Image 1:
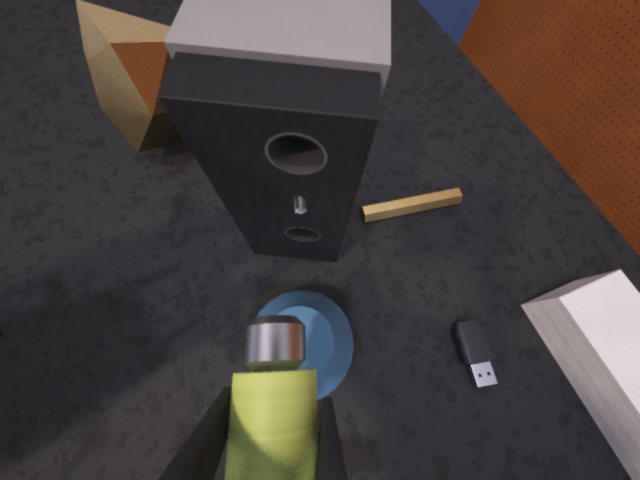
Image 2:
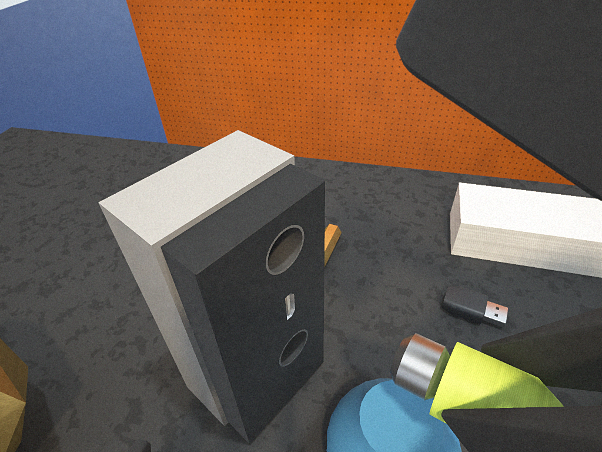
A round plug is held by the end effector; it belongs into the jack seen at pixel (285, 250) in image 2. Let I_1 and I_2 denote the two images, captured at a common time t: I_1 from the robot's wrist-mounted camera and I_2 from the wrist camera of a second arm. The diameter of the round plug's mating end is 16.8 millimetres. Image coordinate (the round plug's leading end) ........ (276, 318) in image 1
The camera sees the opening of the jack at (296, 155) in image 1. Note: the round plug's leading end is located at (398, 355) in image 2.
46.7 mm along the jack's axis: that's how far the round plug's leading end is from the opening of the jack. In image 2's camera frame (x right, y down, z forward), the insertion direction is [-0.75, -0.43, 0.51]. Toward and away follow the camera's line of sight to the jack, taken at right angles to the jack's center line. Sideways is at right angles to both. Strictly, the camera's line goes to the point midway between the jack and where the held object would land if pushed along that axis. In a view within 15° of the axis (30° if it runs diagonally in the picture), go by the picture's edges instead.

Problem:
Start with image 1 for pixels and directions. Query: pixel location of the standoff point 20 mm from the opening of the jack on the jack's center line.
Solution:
(286, 213)
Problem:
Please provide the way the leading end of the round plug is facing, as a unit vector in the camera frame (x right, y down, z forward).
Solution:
[-0.05, -0.91, 0.41]
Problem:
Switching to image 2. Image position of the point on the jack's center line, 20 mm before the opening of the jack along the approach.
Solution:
(331, 279)
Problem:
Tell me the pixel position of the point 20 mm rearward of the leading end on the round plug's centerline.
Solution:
(464, 387)
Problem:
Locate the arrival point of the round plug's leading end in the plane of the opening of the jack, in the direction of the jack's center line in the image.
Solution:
(287, 279)
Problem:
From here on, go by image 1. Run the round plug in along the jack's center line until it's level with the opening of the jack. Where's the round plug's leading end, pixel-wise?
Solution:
(297, 183)
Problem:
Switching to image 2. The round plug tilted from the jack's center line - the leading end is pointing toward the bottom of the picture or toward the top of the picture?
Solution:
Down
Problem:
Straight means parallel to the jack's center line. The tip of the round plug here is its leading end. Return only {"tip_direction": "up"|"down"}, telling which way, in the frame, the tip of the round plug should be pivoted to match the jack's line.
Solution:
{"tip_direction": "up"}
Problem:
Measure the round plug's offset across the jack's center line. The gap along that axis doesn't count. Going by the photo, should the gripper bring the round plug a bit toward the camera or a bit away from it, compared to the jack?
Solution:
A bit toward the camera, 13 mm.
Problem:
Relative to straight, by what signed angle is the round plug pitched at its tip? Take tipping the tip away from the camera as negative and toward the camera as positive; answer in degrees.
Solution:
+2°
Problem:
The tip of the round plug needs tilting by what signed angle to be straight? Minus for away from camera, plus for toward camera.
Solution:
-2°
